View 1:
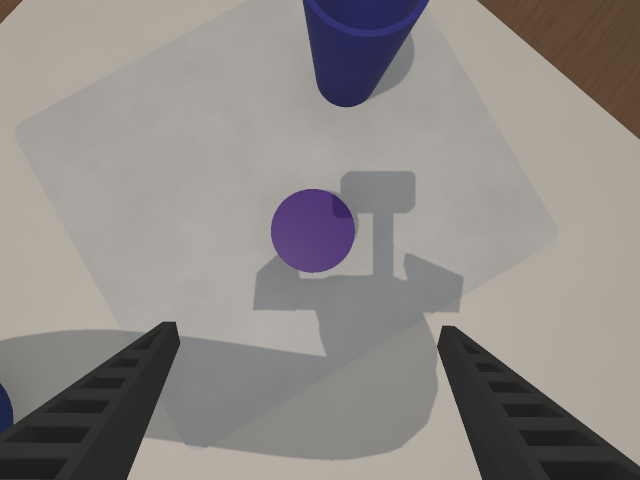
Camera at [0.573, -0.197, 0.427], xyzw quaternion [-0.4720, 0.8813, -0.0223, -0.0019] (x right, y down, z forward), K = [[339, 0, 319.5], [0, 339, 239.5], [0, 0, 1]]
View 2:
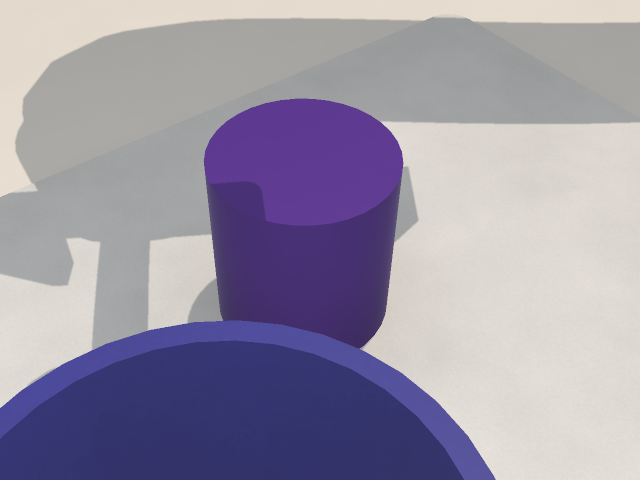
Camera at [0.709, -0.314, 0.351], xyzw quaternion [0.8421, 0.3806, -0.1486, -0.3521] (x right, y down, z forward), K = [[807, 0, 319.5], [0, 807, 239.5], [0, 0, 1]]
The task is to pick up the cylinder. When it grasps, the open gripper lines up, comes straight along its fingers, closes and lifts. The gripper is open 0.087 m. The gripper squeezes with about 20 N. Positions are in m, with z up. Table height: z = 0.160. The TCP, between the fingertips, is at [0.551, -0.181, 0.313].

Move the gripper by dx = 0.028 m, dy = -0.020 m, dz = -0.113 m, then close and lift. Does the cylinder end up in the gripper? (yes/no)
yes
